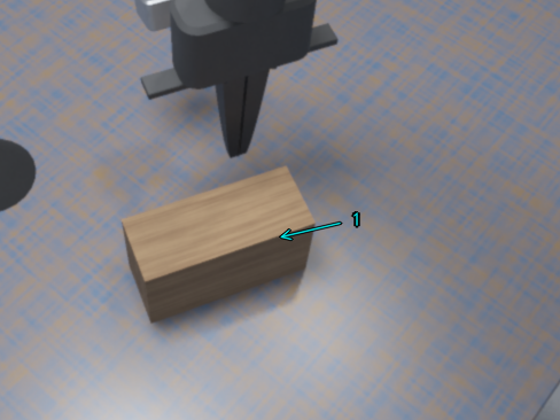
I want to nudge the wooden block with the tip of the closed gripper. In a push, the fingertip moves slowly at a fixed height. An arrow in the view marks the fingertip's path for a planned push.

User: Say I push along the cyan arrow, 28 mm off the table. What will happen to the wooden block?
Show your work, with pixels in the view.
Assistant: The push goes from (340, 223) to (281, 236).
In the view, it goes mostly left.
The center of mass is at (218, 245).
The push's line passes through the center of mass.
Pushing left, through the center of mass, slides it with almost no turn.
Answer: It slides along with almost no turn.
